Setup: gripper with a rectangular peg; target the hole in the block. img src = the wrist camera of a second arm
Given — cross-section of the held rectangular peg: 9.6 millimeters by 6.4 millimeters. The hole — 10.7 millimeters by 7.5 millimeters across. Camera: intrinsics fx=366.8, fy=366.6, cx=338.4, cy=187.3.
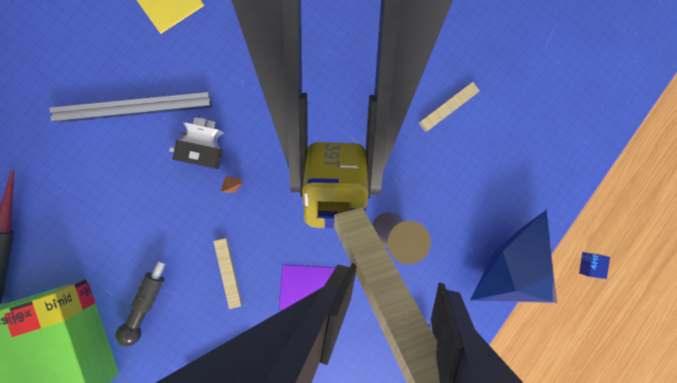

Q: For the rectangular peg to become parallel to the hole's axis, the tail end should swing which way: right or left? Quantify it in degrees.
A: Left, 22°
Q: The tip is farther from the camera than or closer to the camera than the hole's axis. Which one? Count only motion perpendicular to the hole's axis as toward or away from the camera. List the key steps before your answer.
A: Tip at (348, 217), hole at (333, 210)
Gap along the axis ≈ 2.0 mm
Pushed straight in, it lands at (348, 213)
Its miss has a component of 2.4 px farther from the camera
Scale that way ≈ 2.0 px/mm
Offset = 2.4 / 2.0 = 1.2 mm
=> Farther
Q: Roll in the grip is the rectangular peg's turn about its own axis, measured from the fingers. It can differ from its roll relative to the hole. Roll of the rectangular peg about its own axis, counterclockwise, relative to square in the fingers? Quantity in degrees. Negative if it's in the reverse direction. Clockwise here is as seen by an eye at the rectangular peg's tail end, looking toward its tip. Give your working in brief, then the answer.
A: Across its tip, its midline runs from (334, 221) to (361, 213)
Square in the fingers, that would run from (334, 221) to (361, 213)
So it's rolled about 0°
=> 0
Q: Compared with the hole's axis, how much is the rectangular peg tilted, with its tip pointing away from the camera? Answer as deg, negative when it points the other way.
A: -1
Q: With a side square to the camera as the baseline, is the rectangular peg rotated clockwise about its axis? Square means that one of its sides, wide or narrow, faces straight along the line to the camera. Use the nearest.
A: Yes
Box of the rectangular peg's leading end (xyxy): [334, 207, 362, 227]
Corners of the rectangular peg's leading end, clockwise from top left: (334, 214), (362, 207), (361, 219), (334, 227)
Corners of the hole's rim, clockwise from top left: (317, 202), (350, 203), (349, 218), (317, 217)
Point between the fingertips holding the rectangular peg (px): (393, 291)
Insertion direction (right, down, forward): [0.01, -0.71, 0.70]
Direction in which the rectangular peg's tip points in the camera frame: [-0.36, -0.68, 0.65]
